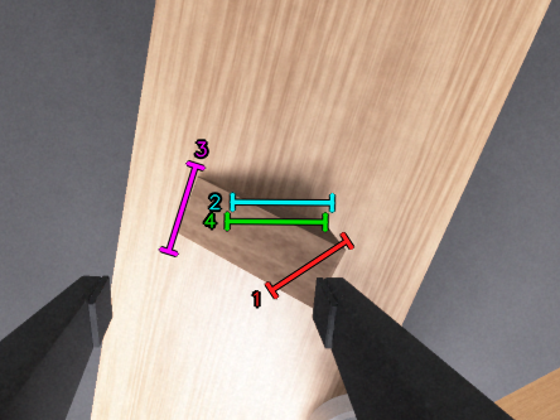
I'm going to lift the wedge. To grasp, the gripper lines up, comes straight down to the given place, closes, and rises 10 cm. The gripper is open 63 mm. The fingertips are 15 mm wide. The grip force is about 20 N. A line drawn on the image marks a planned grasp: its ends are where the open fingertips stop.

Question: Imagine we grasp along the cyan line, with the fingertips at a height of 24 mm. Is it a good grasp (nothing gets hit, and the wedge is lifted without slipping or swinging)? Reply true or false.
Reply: false
